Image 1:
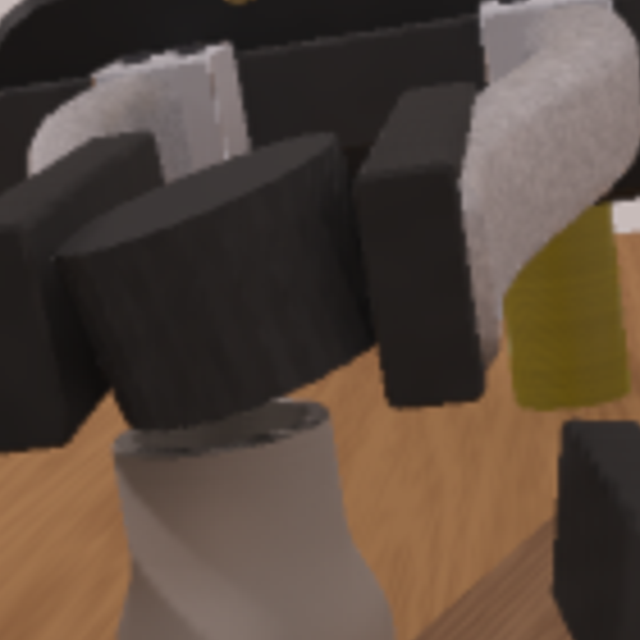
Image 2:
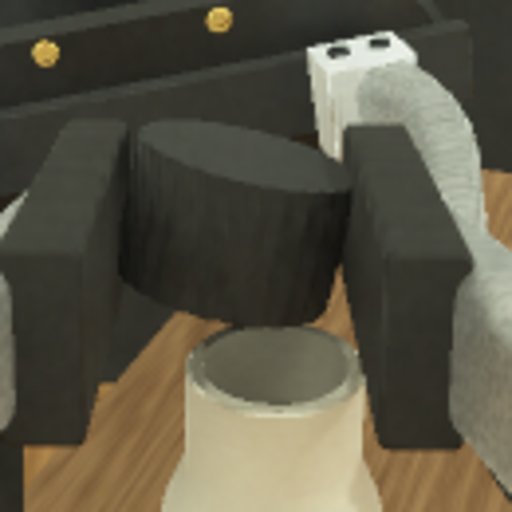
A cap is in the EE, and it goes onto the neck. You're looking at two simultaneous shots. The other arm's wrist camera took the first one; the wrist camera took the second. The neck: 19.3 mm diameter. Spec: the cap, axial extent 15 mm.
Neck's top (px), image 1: (219, 424)
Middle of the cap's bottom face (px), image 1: (262, 362)
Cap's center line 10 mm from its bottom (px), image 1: (215, 249)
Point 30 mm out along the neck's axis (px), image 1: (163, 75)
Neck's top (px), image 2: (275, 363)
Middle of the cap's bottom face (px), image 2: (220, 281)
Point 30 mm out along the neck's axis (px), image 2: (281, 98)
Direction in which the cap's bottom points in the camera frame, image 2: [-0.22, 0.95, 0.21]
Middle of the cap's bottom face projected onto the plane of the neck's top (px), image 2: (220, 330)
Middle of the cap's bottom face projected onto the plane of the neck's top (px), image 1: (273, 436)
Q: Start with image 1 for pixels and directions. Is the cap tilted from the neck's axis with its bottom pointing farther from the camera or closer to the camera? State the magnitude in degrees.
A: 5° farther
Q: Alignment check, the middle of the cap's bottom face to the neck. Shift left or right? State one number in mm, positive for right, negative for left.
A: -4.3
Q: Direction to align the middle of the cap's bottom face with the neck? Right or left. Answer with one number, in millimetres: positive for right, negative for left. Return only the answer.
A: -4.3
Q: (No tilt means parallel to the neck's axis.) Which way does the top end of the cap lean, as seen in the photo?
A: Left
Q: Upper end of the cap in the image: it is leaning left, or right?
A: left
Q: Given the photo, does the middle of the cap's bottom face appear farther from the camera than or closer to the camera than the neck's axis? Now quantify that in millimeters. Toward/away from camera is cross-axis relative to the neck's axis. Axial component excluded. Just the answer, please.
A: 8.1 mm closer
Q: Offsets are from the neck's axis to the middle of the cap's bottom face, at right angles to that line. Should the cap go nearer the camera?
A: No
